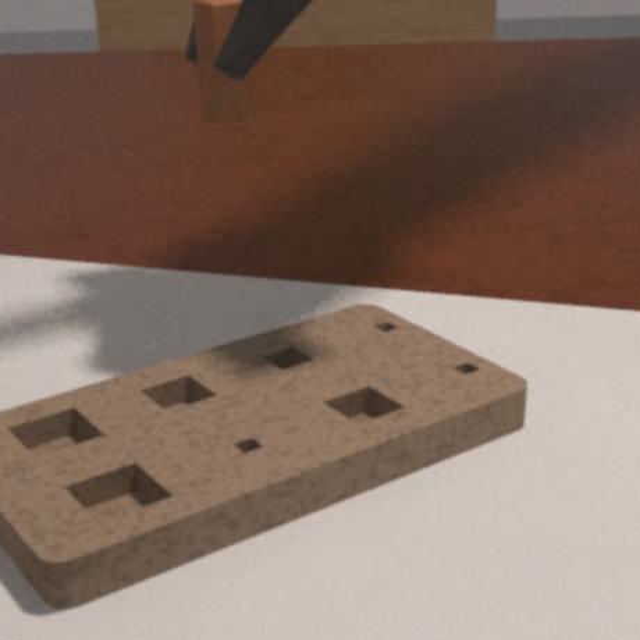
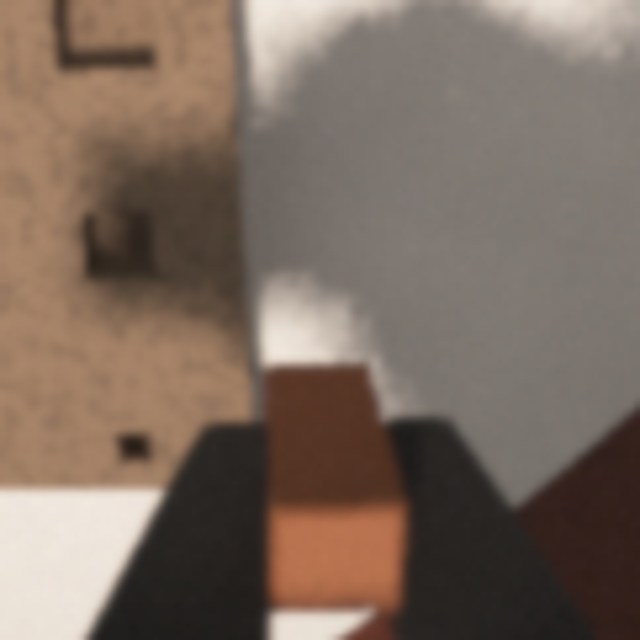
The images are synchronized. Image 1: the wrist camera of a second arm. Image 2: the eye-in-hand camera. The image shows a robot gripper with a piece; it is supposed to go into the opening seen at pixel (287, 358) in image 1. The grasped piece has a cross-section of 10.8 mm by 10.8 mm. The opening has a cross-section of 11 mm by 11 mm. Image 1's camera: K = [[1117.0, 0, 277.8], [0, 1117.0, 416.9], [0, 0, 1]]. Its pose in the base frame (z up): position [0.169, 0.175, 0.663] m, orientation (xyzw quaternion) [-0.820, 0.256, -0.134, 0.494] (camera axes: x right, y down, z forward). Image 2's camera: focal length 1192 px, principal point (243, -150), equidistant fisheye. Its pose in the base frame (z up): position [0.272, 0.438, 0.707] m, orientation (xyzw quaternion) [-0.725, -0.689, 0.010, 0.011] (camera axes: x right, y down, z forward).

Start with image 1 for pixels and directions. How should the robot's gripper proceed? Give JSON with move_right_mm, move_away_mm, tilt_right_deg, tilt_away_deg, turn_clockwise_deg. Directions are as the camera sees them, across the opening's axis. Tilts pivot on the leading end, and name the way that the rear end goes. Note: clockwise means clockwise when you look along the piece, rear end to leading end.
{"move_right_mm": 13.9, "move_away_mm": -23.4, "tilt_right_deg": 0, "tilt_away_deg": 0, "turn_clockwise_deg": -3}

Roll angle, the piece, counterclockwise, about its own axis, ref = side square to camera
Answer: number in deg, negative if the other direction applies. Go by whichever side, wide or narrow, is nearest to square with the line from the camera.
28
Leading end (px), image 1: (227, 121)
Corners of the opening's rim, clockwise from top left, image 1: (260, 356), (292, 346), (314, 359), (282, 370)
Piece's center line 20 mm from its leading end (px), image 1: (223, 46)
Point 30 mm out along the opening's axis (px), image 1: (284, 258)
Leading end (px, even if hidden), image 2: (315, 407)
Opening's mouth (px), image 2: (118, 245)
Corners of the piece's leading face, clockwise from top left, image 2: (271, 367), (361, 365), (359, 445), (270, 446)
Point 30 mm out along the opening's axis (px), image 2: (95, 310)
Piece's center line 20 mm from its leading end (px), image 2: (328, 496)
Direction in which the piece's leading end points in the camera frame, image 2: [0.00, 0.03, 1.00]
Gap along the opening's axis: 62 mm
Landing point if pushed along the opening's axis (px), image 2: (292, 241)
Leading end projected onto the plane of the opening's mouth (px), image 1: (239, 327)
